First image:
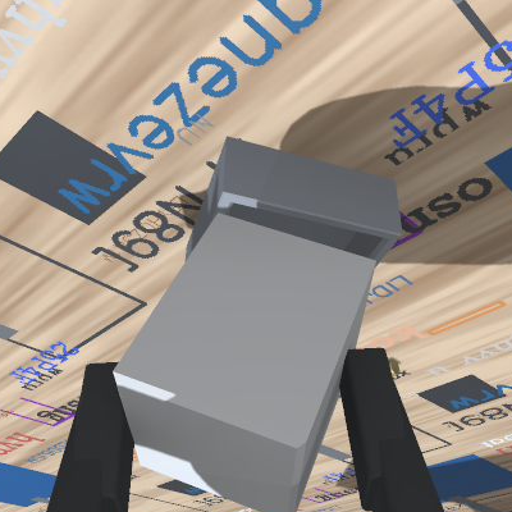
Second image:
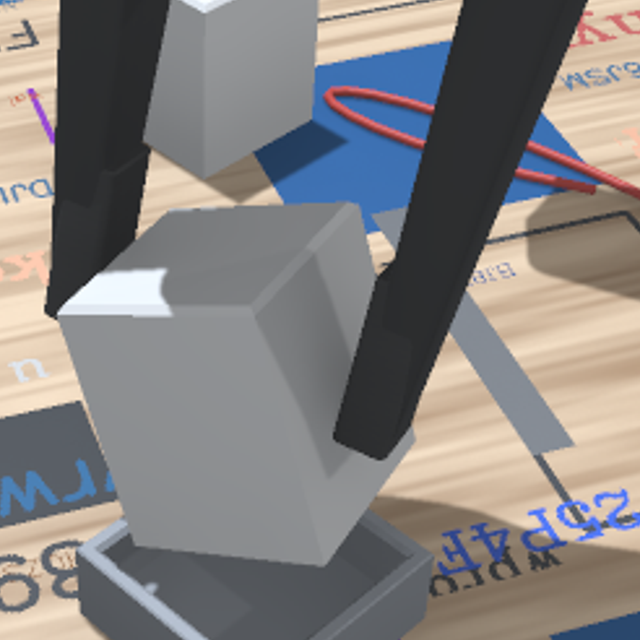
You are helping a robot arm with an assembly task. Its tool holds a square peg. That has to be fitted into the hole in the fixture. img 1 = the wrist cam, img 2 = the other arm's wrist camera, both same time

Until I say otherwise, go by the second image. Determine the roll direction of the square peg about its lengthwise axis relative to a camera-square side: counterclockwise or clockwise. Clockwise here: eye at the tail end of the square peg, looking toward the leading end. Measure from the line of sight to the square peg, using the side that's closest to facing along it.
Clockwise
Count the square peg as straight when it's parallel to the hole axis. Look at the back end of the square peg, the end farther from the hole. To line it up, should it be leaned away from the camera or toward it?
Toward it
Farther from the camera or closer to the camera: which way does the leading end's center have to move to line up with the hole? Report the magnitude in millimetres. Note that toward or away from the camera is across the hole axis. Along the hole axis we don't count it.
Closer, 4 mm
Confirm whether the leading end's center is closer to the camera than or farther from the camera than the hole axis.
Farther
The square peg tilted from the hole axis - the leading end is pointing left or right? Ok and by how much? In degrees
Right, 16°
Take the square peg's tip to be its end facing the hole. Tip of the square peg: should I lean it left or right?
Left.
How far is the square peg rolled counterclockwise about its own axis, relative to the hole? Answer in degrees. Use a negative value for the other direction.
18
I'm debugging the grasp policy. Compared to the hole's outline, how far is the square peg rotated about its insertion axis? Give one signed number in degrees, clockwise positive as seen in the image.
-18°
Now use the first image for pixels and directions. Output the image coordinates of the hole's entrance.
(284, 268)
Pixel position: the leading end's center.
(292, 287)
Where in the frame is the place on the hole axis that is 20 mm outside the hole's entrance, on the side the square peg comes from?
(284, 335)
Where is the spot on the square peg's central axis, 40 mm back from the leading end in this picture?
(224, 424)
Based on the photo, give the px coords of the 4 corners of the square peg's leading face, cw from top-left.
(225, 214), (371, 259), (350, 350), (228, 309)
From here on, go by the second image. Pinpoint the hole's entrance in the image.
(253, 550)
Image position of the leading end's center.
(277, 498)
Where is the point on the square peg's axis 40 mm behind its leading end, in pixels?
(219, 296)
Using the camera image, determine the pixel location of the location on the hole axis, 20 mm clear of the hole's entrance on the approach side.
(256, 472)
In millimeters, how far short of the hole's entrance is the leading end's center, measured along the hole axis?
9 mm
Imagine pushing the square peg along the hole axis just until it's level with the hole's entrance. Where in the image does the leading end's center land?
(275, 534)
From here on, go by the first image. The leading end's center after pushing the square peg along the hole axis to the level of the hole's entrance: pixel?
(292, 256)
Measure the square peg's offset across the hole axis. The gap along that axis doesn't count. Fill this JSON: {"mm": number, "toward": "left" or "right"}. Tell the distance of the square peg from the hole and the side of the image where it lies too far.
{"mm": 2, "toward": "right"}
